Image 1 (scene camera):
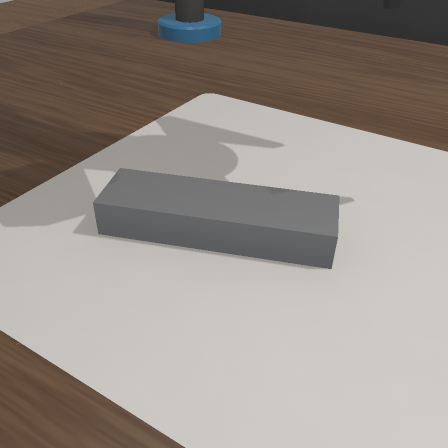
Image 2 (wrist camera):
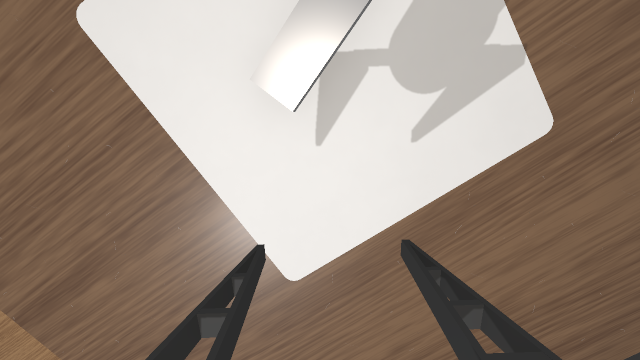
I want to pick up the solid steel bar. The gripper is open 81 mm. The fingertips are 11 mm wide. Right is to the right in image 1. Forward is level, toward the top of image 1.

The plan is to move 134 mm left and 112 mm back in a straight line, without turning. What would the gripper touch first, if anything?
Nothing
